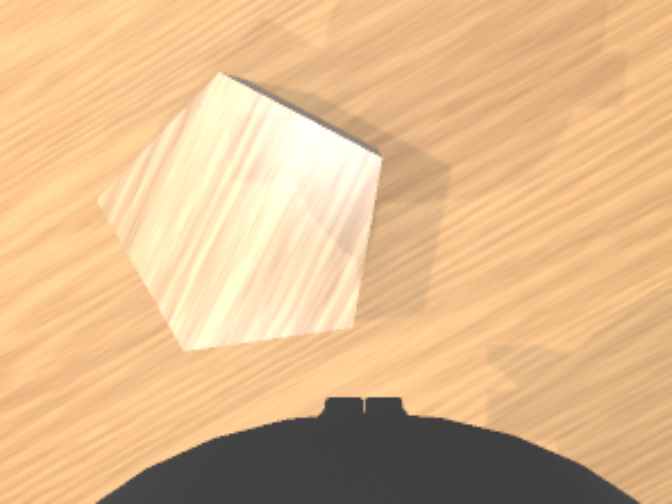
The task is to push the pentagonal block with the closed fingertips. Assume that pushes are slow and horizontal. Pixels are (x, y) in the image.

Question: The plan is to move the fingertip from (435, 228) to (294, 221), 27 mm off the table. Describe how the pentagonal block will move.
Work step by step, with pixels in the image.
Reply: In the image, it goes mostly left.
The center of mass is at (258, 213). Projected to the push's height, it's at (254, 216).
The push's line passes through the center of mass.
Pushing left, through the center of mass, slides it with almost no turn.
Answer: It slides along with almost no turn.
